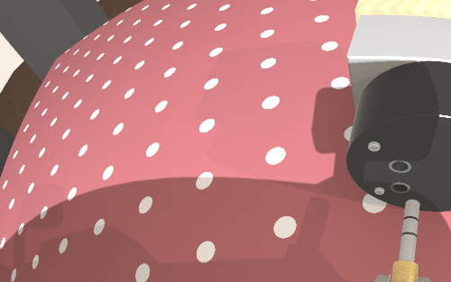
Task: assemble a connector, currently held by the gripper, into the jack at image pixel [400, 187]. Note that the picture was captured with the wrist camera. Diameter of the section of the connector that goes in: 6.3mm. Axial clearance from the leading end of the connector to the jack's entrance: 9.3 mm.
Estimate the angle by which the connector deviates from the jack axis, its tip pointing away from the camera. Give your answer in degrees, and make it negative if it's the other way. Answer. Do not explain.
1.6

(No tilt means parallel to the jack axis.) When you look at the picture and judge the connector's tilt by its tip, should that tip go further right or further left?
The tip should go further left.

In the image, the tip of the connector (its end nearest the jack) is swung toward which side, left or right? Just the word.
right

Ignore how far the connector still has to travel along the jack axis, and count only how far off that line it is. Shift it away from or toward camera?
Away

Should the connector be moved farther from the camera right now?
Yes
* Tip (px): (412, 201)
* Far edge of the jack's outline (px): (399, 191)
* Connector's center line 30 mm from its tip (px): (405, 264)
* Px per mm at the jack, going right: 2.1
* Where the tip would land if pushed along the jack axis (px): (414, 184)
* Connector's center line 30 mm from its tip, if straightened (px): (408, 265)
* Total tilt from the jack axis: 2.3 degrees
